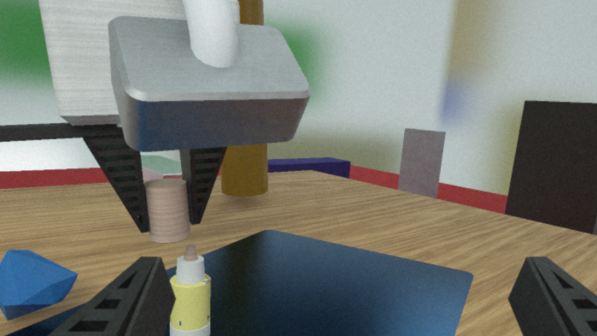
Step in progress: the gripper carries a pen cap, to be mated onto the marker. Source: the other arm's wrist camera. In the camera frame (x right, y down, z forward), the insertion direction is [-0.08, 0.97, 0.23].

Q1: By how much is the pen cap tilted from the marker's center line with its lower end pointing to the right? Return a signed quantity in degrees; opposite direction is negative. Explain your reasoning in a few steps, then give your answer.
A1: Lower end at (170, 236)
20 mm back along its center line: (166, 199)
If it were straight, that would be at (170, 199)
The difference has a component of 3.5 px to the left
At about 2.06 px/mm, that's 3.5 / 2.06 = 1.7 mm
Its top leans asin(1.7 / 20) = 5° that way, so its lower end points to the right
So: 5
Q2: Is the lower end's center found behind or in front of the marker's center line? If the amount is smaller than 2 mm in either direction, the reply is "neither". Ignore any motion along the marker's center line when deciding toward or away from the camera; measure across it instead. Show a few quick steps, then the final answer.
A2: Lower end at (170, 236), marker at (190, 245)
Gap along the axis ≈ 8.5 mm
Pushed straight on, it lands at (170, 251)
Its miss has a component of 4.9 px toward the viewer
Scale that way ≈ 0.6 px/mm
Offset = 4.9 / 0.6 = 8.2 mm
So: In front
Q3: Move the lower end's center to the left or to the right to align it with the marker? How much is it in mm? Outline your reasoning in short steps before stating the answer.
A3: Lower end at (170, 236), marker at (190, 245)
Gap along the axis ≈ 8.5 mm
Pushed straight on, it lands at (170, 251)
Its miss has a component of 20.0 px to the left
Scale that way ≈ 1.93 px/mm
Offset = 20.0 / 1.93 = 10.4 mm
So: 10.4 mm right
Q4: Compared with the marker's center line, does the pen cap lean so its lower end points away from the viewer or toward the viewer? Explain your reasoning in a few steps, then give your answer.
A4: If it were straight, the pen cap would be seen about 73° from end-on
It's seen about 70° from end-on
Its top leans 73 - 70 = 3° toward the viewer, so its lower end points away from the viewer
So: Away
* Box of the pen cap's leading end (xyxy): [149, 229, 190, 243]
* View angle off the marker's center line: 71 degrees
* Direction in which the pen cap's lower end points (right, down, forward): [-0.01, 0.95, 0.30]
